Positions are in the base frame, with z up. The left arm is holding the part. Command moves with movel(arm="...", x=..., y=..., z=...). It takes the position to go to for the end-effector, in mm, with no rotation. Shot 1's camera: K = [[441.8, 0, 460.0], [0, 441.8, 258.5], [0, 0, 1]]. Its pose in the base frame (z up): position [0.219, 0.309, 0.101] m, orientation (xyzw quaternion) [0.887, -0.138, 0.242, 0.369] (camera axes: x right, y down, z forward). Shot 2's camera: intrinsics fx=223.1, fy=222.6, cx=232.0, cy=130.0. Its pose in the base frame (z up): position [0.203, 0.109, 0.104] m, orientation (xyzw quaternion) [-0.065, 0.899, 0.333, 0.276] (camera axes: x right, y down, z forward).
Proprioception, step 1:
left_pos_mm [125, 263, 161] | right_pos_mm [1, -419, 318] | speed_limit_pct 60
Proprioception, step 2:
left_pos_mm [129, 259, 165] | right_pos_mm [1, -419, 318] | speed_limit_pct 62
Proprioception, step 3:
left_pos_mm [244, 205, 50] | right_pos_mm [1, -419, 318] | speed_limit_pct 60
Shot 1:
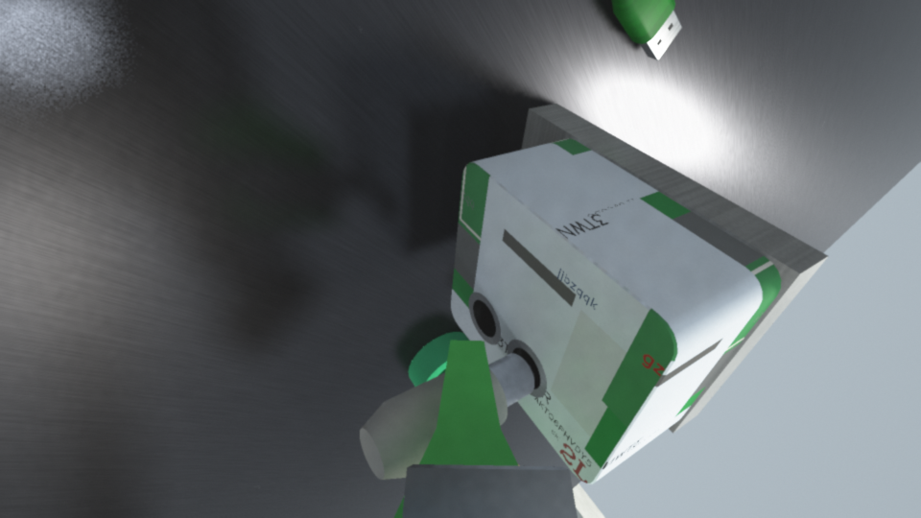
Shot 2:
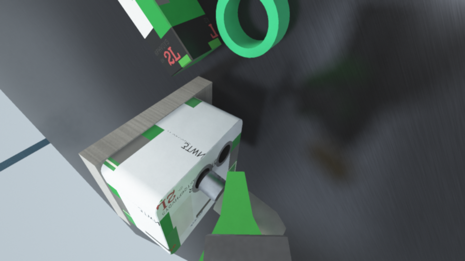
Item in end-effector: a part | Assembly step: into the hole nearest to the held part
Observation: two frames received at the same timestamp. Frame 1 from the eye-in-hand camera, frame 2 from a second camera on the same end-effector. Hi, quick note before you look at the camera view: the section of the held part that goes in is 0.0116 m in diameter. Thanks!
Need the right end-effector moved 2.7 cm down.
movel(arm="right", x=1, y=-419, z=291)
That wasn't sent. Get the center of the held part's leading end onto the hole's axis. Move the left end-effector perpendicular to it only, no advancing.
movel(arm="left", x=244, y=206, z=50)
